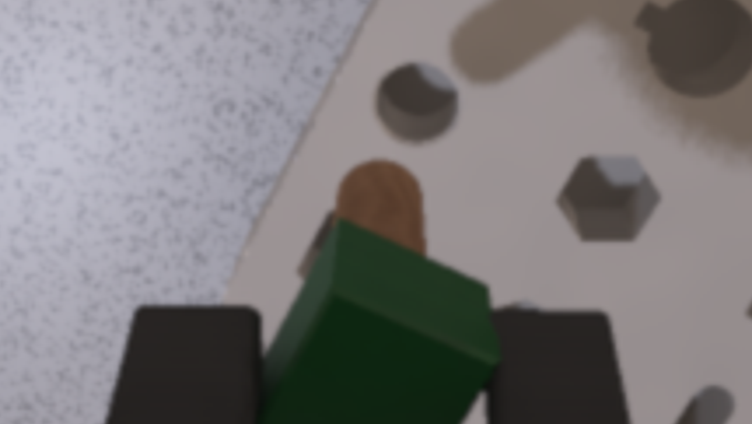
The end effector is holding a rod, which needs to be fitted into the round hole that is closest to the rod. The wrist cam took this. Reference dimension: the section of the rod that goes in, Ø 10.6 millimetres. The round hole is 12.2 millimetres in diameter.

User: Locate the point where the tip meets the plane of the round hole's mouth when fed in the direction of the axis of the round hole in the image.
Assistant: (392, 120)

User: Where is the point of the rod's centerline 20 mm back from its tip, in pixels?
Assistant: (377, 279)

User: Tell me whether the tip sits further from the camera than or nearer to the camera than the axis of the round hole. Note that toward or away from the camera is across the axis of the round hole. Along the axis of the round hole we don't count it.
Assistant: further

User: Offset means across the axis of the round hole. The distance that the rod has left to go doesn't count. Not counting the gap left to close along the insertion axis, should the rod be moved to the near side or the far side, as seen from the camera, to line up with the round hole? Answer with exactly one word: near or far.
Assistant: near

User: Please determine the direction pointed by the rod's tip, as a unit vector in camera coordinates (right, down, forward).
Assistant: [-0.04, -0.25, 0.97]

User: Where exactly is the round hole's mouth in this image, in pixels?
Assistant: (417, 103)

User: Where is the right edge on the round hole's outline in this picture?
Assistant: (458, 109)

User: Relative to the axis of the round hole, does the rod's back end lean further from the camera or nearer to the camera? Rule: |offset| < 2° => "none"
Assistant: none

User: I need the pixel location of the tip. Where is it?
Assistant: (379, 200)

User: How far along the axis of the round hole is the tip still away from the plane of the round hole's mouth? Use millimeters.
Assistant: 27.2 mm
